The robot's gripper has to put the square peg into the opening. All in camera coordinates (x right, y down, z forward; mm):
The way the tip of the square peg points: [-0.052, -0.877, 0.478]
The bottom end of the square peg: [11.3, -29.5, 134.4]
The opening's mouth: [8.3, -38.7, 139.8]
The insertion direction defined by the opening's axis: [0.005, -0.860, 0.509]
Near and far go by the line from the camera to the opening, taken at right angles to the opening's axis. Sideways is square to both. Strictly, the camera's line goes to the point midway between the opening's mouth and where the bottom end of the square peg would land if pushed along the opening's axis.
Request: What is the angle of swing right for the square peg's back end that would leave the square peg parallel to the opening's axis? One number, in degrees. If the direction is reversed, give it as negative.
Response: -3
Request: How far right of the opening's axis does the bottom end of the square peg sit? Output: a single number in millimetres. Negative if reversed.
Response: 3
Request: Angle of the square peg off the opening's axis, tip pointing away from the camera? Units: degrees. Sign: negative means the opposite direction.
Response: -2
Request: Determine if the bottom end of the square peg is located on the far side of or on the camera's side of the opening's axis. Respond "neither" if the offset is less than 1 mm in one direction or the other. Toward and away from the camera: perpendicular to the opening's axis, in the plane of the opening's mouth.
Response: neither
